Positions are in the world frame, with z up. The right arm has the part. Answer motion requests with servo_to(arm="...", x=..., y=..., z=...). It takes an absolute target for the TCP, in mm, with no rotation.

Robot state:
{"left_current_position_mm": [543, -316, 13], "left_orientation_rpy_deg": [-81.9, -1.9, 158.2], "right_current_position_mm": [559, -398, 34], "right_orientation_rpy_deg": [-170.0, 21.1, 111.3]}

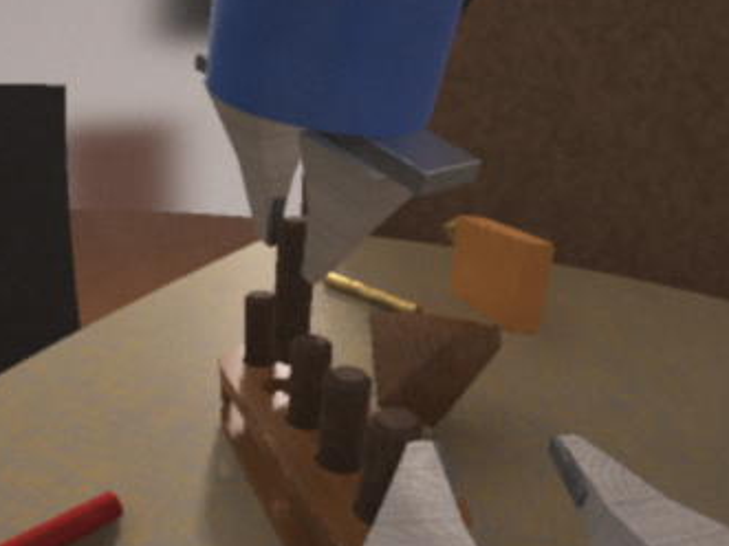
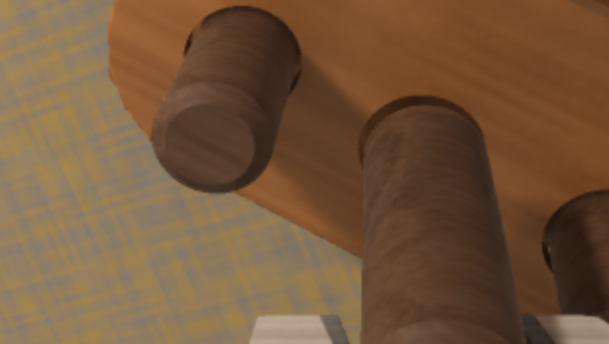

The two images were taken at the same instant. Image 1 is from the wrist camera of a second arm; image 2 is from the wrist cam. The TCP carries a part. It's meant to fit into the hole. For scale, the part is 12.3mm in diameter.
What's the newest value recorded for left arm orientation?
[-81.9, -1.9, 158.2]
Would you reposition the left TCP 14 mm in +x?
servo_to(arm="left", x=557, y=-316, z=13)
